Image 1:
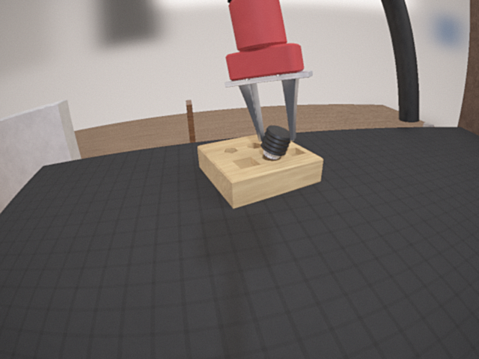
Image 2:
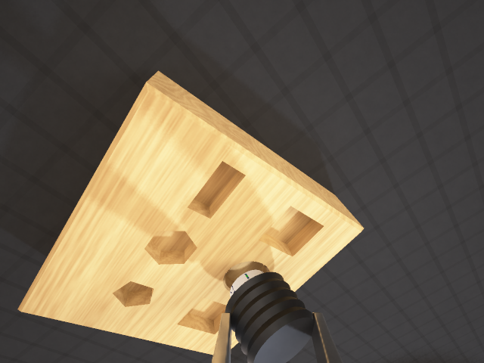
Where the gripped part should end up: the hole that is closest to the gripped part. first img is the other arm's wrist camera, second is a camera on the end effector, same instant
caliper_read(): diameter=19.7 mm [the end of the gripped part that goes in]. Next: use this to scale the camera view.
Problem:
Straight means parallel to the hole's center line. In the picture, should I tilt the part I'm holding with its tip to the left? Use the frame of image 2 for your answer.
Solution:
No

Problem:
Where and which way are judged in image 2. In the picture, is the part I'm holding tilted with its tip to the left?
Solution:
Yes

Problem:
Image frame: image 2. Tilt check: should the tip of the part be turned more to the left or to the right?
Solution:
right
